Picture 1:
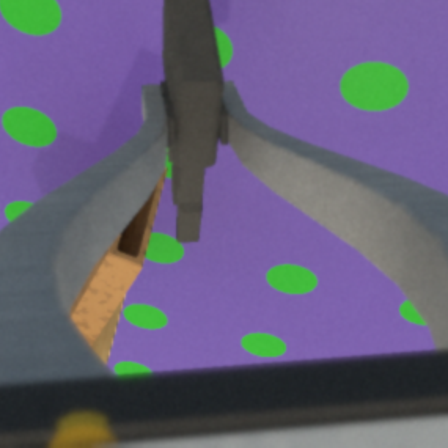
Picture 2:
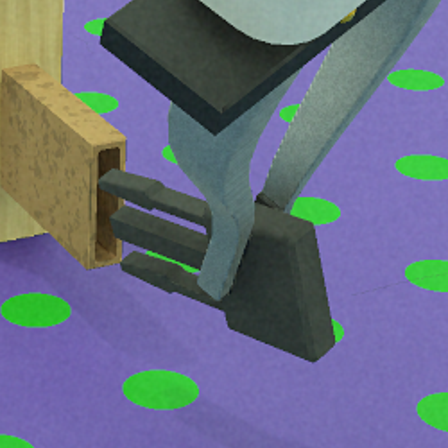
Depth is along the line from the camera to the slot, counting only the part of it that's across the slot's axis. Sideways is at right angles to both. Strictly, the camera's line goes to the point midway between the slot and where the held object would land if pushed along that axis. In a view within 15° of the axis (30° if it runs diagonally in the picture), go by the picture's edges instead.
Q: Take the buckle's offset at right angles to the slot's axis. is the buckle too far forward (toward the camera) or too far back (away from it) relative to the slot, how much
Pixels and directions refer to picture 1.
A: too far forward, 3.3 mm
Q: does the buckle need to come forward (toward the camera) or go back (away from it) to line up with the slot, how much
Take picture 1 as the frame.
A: back, 3.3 mm
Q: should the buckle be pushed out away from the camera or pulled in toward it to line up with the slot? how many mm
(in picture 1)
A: pushed out away from the camera, 3.3 mm
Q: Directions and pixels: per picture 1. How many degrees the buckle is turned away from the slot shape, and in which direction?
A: 16° counterclockwise
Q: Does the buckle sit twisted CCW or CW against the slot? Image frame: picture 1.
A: It sits twisted 16° CCW.
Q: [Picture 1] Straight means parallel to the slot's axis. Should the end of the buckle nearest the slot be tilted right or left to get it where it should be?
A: left
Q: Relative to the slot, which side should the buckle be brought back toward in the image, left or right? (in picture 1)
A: Left
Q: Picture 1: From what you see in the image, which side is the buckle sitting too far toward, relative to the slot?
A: The right
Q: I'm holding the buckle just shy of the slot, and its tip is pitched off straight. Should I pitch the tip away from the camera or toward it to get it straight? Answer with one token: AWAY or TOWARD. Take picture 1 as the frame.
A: TOWARD
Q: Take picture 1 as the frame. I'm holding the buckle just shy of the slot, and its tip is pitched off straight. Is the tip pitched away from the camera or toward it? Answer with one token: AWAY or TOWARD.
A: AWAY
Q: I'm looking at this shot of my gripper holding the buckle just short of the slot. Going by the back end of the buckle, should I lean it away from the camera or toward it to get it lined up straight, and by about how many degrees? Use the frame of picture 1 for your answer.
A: Away from the camera, 8°
